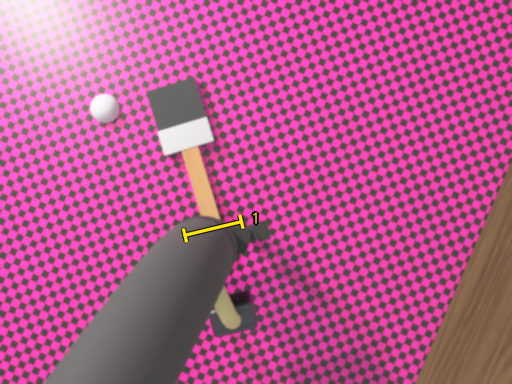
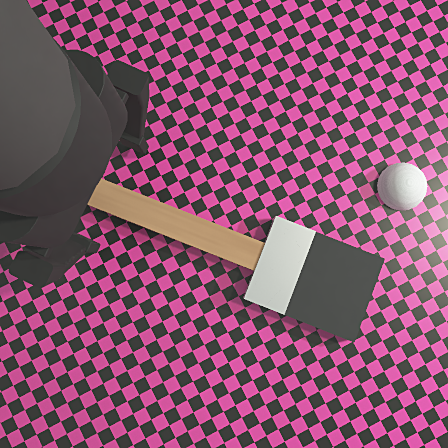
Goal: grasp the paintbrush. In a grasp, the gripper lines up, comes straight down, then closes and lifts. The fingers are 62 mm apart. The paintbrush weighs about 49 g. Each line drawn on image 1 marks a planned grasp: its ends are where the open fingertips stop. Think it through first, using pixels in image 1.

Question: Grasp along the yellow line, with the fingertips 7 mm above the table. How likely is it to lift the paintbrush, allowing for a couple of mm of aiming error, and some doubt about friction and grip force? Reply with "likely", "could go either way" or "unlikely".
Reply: Open fingertips: [184, 235] and [241, 221]
Way in: clear.
The fingers overlap it by 5 mm from their tips.
Width at the pads: 18 mm
Once gripped, the pads press on it head-on.
Weight: about 49 g
Center of mass: [190, 149], 89 mm horizontally from the middle of where it's gripped
The pads can hold that.
Answer: likely
